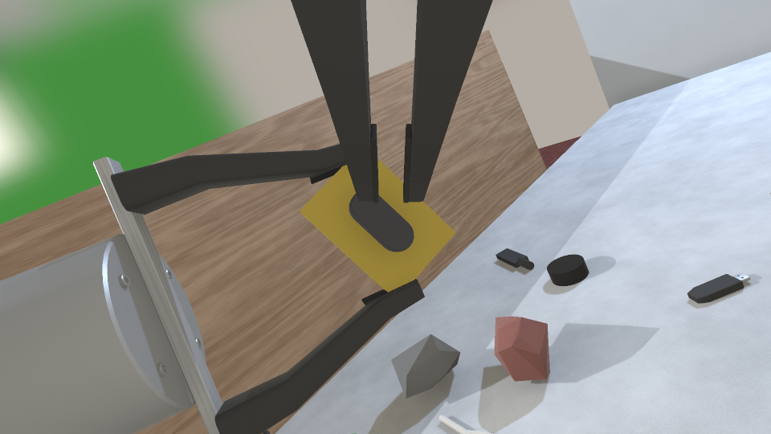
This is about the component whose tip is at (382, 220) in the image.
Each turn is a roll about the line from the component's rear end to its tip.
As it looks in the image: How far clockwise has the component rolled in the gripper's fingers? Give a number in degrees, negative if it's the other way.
-24
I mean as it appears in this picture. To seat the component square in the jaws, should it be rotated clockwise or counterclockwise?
Clockwise
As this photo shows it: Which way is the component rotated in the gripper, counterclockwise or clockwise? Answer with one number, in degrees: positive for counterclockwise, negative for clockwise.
24
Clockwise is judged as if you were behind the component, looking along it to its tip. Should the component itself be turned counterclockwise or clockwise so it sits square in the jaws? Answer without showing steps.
Counterclockwise
